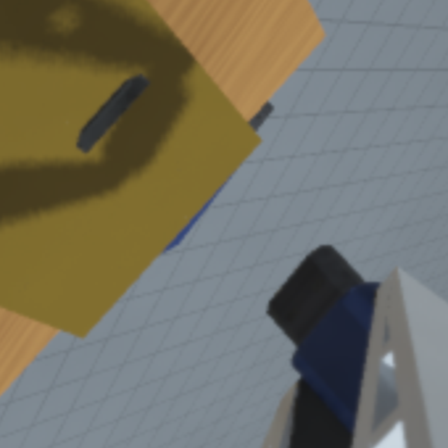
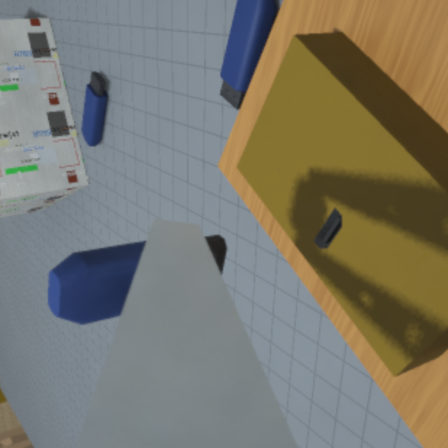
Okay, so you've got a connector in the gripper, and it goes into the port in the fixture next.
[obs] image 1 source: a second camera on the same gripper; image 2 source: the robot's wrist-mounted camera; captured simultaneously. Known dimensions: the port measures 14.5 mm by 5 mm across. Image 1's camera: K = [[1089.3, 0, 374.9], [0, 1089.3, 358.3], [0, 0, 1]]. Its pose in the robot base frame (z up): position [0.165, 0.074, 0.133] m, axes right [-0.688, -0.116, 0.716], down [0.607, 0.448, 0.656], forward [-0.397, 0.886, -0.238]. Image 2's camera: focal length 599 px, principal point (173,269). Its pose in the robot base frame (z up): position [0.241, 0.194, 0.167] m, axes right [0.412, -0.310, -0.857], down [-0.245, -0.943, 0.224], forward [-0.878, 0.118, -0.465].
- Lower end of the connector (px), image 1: (294,278)
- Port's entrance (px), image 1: (110,111)
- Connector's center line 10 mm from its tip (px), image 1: (338,326)
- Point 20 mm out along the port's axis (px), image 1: (197,191)
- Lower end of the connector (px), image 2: (219,260)
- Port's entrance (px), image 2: (329,231)
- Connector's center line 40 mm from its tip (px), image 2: (88,286)
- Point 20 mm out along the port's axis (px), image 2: (278,244)
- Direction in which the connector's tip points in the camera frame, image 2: [0.83, -0.17, 0.53]
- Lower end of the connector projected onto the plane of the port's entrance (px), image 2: (329,231)
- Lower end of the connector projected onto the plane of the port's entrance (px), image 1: (111,110)

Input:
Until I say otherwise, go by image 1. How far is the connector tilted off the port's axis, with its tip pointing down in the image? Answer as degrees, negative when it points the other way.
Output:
-5

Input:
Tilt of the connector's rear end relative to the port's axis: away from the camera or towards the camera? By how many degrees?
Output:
0°

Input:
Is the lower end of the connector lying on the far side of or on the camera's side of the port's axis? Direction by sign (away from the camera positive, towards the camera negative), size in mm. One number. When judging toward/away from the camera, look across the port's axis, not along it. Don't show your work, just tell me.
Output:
-0.1

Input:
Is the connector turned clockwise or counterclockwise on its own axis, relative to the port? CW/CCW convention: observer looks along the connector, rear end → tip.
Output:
Counterclockwise

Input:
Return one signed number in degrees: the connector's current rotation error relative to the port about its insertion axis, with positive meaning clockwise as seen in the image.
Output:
-21
